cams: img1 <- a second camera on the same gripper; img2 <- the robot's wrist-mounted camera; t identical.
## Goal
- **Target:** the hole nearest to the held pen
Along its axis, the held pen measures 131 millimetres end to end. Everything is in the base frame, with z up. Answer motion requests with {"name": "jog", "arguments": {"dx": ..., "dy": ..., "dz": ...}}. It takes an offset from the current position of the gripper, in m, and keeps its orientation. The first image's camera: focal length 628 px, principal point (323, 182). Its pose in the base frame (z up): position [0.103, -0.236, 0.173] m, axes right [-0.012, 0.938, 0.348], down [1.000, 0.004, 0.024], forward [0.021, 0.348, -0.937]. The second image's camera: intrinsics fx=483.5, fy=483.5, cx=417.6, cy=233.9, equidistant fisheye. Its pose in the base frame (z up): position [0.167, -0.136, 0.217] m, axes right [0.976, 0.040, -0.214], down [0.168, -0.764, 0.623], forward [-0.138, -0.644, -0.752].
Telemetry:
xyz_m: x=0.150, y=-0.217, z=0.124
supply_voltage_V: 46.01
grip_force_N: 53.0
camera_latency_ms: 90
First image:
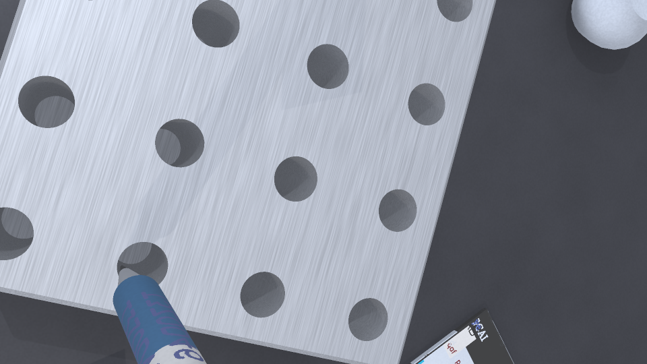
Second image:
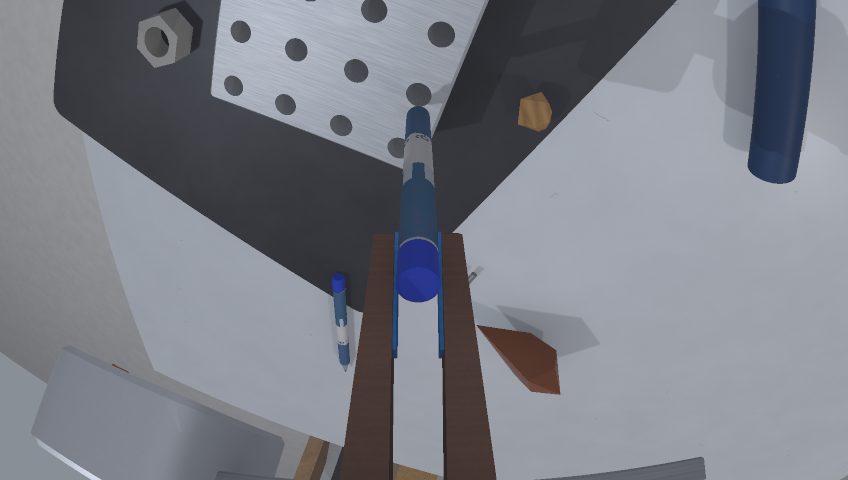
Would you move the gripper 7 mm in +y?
{"name": "jog", "arguments": {"dx": 0.000, "dy": 0.007, "dz": 0.000}}
